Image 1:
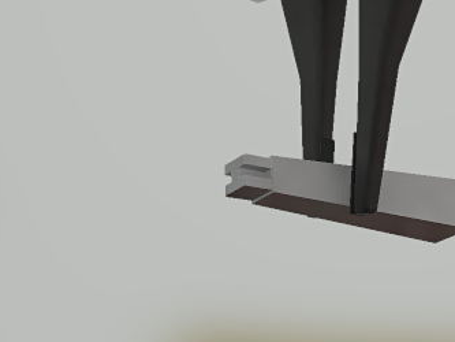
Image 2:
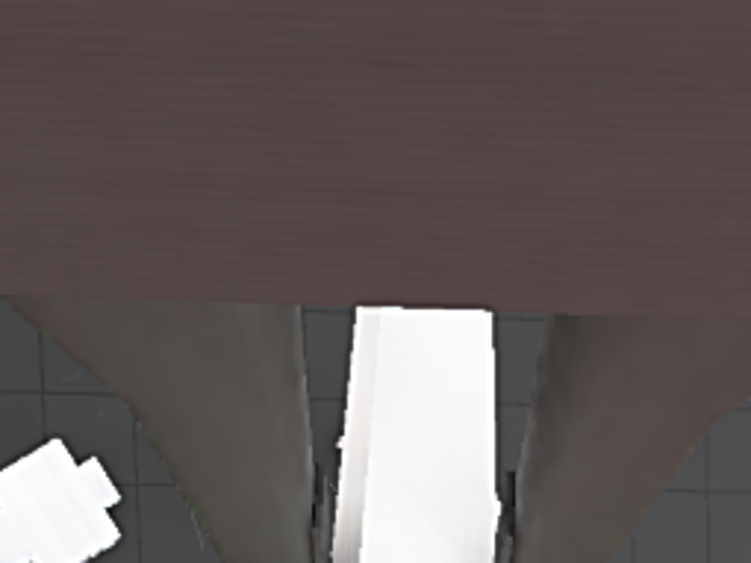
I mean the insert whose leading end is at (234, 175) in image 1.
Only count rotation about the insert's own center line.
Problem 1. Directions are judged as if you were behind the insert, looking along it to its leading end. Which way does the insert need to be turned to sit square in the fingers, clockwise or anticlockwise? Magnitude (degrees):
15 degrees anticlockwise
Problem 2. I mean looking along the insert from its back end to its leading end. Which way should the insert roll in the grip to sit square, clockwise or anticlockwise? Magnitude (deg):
15 degrees anticlockwise
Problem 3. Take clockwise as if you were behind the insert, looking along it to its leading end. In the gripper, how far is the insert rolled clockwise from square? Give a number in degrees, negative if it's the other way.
+15
